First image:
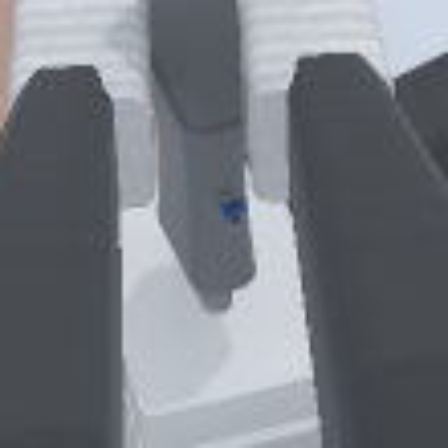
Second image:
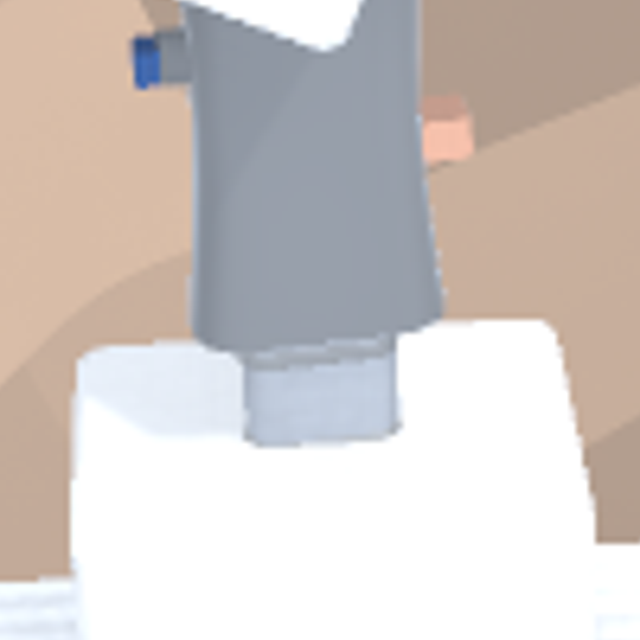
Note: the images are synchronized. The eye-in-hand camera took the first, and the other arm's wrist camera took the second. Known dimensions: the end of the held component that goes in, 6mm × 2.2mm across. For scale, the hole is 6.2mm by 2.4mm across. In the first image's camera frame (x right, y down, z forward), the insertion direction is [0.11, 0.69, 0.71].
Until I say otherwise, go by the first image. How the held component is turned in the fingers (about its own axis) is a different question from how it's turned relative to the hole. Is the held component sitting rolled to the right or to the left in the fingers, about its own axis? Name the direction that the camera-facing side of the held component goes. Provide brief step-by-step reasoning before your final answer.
Across its leading end, its midline runs from [194, 283] to [221, 273]
Square in the fingers, that would run from [193, 278] to [222, 277]
So it's rolled about 20° to the right
=> Right
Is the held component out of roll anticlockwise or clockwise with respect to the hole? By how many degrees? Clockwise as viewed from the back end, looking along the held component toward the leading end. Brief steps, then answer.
Across its leading end, its midline runs from [194, 283] to [221, 273]
Matched to the hole, that would run from [194, 281] to [222, 274]
So it's rolled about 6° anticlockwise
=> Anticlockwise, 6°
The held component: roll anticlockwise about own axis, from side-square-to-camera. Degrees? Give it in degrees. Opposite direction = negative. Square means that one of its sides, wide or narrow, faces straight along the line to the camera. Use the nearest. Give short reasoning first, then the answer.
Across its leading end, its midline runs from [194, 283] to [221, 273]
Square to the camera, that would run from [193, 278] to [222, 277]
So it's rolled about 20° anticlockwise
=> 20
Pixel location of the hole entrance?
[208, 280]
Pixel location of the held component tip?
[208, 278]
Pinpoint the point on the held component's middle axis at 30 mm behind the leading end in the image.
[194, 24]
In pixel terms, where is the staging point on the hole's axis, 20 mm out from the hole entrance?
[200, 119]
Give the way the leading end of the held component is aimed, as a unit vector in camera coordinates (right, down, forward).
[0.12, 0.69, 0.71]
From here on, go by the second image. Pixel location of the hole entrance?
[321, 428]
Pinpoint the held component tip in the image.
[322, 425]
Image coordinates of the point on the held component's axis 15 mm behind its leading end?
[303, 75]
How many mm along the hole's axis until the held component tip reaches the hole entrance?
0.2 mm
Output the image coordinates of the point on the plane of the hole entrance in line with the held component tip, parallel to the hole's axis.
[323, 428]
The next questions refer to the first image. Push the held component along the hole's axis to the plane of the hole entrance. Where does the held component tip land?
[208, 279]
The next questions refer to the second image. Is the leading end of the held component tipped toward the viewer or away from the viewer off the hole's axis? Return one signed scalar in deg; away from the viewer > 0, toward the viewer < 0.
0
